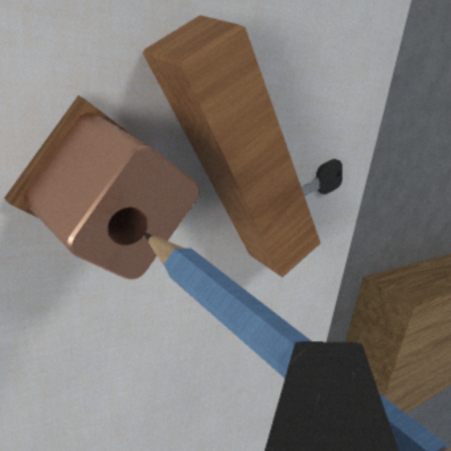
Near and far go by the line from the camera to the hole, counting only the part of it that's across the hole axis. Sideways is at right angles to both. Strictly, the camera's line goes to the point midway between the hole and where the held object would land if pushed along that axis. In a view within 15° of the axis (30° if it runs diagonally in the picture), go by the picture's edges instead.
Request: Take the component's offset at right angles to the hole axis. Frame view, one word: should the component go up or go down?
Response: down
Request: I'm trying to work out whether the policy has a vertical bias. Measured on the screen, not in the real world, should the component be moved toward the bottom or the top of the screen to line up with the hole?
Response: Bottom
